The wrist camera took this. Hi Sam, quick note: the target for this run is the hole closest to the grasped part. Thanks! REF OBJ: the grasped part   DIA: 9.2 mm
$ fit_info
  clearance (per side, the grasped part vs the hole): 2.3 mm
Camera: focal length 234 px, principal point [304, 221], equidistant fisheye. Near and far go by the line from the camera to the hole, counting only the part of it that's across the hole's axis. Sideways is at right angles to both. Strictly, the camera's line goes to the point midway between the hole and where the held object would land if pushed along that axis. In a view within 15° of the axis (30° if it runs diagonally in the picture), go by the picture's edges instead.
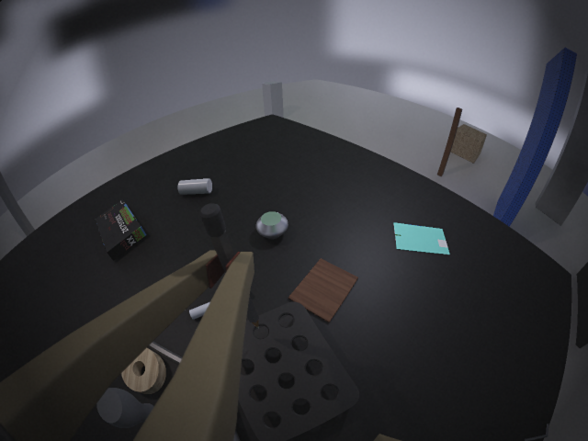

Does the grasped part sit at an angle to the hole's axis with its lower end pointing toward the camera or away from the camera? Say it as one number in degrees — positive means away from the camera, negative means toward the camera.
0.1
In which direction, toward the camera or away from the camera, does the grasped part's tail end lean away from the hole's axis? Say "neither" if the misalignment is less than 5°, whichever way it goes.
neither
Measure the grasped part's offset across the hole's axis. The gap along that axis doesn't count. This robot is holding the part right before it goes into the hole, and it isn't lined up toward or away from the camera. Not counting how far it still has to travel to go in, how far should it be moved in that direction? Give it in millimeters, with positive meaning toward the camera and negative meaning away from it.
-3 mm
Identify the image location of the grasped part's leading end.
[258, 327]
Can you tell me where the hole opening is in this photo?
[260, 331]
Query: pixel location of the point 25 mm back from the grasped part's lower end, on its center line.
[252, 316]
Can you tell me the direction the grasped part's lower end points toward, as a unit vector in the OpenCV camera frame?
[0.01, 0.73, 0.68]
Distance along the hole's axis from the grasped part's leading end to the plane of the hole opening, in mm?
18 mm
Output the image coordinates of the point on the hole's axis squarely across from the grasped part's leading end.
[257, 324]
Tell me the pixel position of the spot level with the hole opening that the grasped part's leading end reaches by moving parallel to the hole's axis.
[261, 334]
